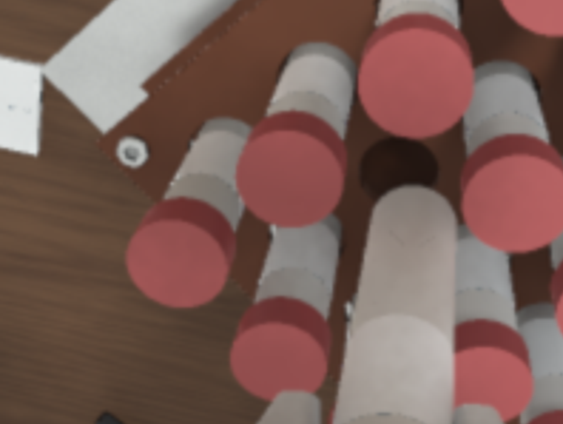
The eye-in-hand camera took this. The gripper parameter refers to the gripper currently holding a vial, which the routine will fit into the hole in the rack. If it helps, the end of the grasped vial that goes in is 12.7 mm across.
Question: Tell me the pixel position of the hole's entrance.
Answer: (398, 173)

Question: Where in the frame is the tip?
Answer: (413, 220)

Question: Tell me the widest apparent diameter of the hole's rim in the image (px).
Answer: 81 px

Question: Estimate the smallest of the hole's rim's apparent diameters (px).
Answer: 73 px

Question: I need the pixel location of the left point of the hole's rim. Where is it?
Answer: (358, 171)

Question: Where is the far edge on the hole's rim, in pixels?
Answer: (397, 209)

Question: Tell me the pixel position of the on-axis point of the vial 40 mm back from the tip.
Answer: (396, 388)

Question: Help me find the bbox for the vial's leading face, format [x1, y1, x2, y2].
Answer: [376, 186, 451, 253]

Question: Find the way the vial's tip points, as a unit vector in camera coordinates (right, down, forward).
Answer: [0.12, -0.45, 0.88]

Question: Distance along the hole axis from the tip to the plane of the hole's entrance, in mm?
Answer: 31 mm

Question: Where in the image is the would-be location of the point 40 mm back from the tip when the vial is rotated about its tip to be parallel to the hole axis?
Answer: (408, 389)

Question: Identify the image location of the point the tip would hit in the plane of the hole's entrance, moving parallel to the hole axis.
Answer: (416, 137)

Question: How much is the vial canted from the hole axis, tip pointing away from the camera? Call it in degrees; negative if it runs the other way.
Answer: 0

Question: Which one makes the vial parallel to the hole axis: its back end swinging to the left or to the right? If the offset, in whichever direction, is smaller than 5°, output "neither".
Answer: neither

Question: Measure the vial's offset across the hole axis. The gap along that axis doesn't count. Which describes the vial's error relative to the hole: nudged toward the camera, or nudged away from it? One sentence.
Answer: It's nudged toward the camera.

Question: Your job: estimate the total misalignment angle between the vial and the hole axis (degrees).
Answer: 2°
